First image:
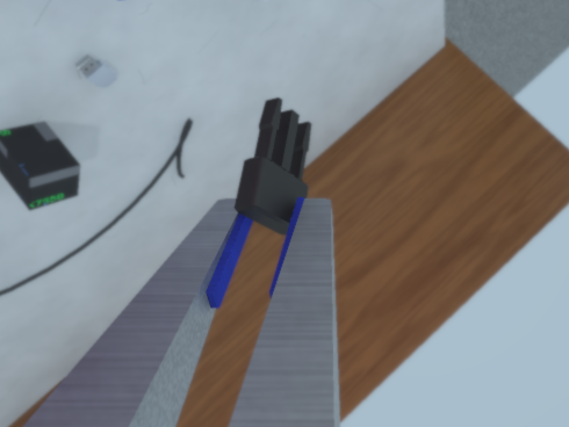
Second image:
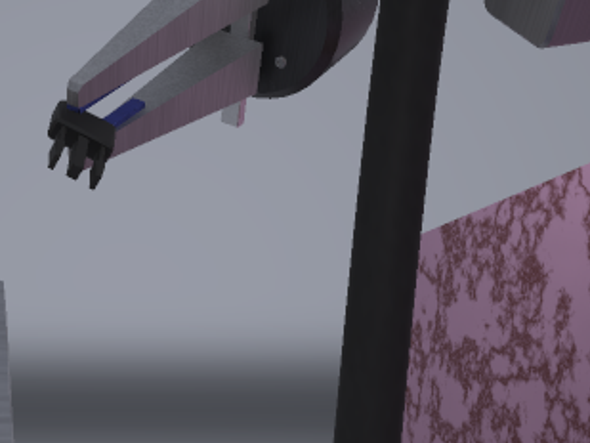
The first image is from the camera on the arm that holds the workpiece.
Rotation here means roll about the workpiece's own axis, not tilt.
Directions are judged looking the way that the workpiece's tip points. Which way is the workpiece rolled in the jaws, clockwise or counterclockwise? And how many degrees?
26.9° counterclockwise
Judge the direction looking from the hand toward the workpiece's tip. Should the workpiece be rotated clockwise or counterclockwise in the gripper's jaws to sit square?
clockwise
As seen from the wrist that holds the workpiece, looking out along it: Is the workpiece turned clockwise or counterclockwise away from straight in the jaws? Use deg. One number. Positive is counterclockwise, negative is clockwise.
26.9
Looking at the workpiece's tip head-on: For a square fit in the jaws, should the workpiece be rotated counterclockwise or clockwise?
counterclockwise
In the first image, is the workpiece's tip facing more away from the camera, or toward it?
away
